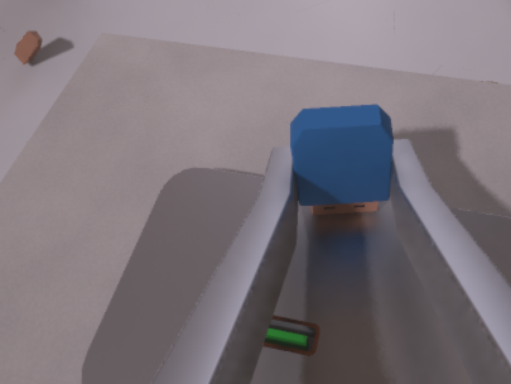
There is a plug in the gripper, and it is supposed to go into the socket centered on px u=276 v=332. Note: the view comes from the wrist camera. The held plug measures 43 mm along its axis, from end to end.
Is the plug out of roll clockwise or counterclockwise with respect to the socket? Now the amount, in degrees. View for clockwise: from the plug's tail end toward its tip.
14° counterclockwise
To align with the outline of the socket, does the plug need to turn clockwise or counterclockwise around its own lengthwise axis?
Clockwise
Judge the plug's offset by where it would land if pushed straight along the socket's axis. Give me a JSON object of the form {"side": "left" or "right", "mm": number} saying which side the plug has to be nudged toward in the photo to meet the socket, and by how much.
{"side": "left", "mm": 22.7}
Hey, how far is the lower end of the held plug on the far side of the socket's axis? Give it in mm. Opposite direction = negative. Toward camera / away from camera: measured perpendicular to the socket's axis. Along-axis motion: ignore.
30.0
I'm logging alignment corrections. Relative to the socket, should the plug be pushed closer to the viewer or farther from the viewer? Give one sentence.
It should be pushed closer to the viewer.
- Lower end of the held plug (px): (344, 205)
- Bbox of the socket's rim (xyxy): [236, 313, 316, 352]
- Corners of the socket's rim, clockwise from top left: (243, 313), (316, 328), (311, 352), (236, 336)
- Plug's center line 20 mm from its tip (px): (342, 168)
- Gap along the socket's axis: 1.2 mm
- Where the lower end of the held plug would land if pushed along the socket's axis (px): (344, 207)
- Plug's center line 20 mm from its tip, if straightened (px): (342, 168)
